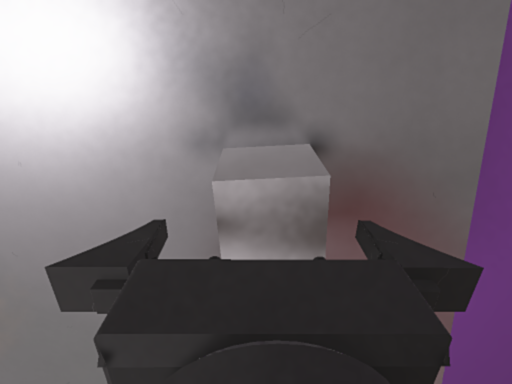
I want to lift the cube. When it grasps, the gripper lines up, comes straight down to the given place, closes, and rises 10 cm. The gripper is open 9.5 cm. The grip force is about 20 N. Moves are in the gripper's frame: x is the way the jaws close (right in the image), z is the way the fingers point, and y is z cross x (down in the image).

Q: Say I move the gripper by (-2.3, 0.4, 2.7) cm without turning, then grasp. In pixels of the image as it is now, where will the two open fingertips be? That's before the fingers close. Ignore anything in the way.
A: (141, 210) and (301, 210)

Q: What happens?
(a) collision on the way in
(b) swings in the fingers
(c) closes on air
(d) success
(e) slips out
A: a

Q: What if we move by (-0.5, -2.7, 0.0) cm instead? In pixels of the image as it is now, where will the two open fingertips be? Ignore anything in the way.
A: (149, 177) and (355, 178)

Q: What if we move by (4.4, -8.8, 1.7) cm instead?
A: (256, 30) and (475, 32)

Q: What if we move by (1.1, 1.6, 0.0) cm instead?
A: (192, 254) and (372, 255)

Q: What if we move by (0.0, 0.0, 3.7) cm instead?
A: (183, 196) and (337, 197)

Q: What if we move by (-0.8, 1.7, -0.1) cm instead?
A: (155, 257) and (337, 257)

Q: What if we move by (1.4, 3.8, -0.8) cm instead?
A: (197, 297) and (376, 297)

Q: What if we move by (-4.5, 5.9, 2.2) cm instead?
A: (118, 286) and (263, 286)

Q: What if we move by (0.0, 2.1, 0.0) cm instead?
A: (172, 262) and (350, 263)
